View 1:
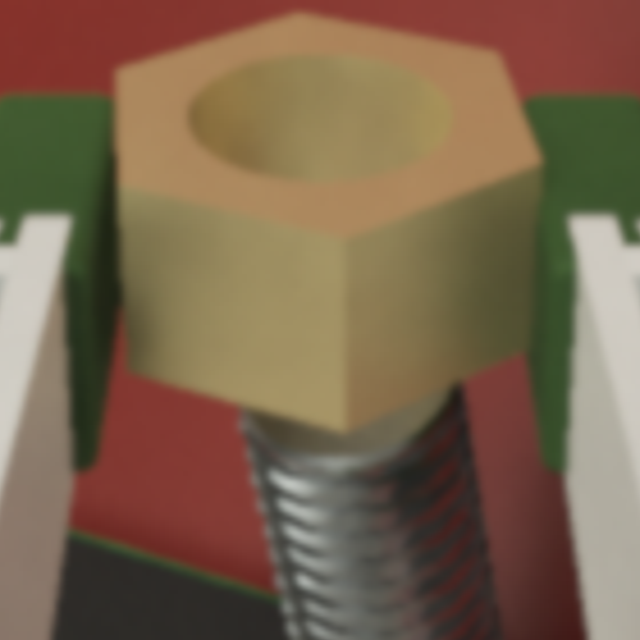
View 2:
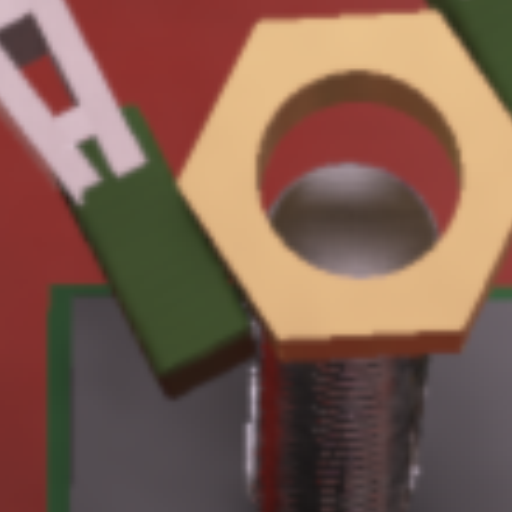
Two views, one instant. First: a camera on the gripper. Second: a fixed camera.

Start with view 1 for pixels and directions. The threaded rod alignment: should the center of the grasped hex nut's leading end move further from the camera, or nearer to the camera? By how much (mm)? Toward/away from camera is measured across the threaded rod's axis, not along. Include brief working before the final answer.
View 1: leading end at (320, 296), threaded rod at (347, 375)
View 2: leading end at (360, 202), threaded rod at (351, 246)
Let g be the gap along the axis, d the offset away from view 1's camera, and s the offset to the right in view 1
s ≈ -0.8 mm
In view 1 it looks 5.3 mm out along the axis: 0.7 g + 0.71 d = 5.3
In view 2 it looks 3.7 mm out along the axis: 0.38 g - 0.7 d - 0.6 s = 3.7
Solving: g = 7.9 mm, d = -0.3 mm
Answer: Further, 0.3 mm

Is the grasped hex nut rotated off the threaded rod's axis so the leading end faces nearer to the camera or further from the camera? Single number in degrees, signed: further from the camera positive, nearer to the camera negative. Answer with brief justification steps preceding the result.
If it were straight, the grasped hex nut would be seen about 47° from end-on
It's seen about 56° from end-on
Its back end leans 56 - 47 = 9° further from the camera, so its leading end points nearer to the camera
Answer: -9

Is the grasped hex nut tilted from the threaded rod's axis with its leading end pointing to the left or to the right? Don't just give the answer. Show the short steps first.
Leading end at (320, 296)
10 mm back along its center line: (320, 163)
If it were straight, that would be at (296, 181)
The difference has a component of 26.1 px to the right
At about 15.7 px/mm, that's 26.1 / 15.7 = 1.7 mm
Its back end leans asin(1.7 / 10) = 10° that way, so its leading end points to the left
Answer: Left
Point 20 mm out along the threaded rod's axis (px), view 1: (303, 149)
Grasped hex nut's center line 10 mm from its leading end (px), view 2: (359, 181)
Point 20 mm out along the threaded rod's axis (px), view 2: (360, 152)
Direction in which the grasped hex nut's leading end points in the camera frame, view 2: [0.09, 0.38, 0.92]
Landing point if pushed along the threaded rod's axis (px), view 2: (356, 238)
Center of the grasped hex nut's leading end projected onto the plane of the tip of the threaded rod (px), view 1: (336, 381)

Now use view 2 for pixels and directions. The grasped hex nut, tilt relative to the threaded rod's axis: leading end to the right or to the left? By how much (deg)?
Right, 1°

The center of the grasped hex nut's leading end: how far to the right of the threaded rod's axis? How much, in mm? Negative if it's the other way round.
0.4
